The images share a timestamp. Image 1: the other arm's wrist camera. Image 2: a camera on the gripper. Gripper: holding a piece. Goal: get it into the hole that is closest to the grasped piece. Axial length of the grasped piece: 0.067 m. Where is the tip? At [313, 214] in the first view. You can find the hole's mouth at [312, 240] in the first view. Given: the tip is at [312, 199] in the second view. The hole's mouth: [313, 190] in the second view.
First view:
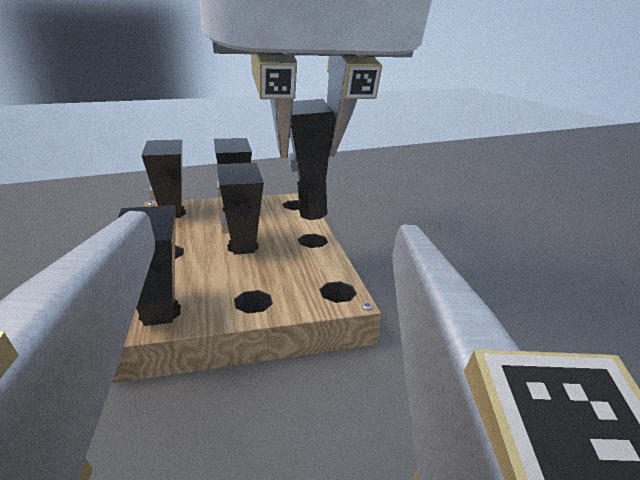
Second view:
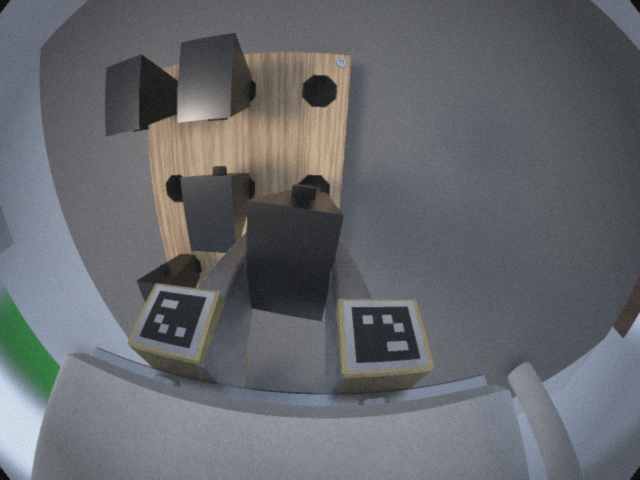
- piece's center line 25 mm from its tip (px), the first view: [311, 176]
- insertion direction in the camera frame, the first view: [-0.04, 0.88, 0.47]
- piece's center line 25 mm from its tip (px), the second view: [306, 215]
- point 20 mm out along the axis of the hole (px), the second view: [313, 200]
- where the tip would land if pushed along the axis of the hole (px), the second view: [313, 190]
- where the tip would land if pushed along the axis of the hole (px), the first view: [312, 240]
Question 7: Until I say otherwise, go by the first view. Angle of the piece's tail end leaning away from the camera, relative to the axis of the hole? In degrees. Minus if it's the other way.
-1
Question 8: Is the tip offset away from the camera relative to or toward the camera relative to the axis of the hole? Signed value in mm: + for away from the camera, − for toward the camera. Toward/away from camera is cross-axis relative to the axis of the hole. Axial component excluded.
0.1
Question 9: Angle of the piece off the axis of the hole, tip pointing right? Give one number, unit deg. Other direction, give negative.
5
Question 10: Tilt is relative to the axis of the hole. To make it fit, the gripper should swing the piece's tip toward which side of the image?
Left
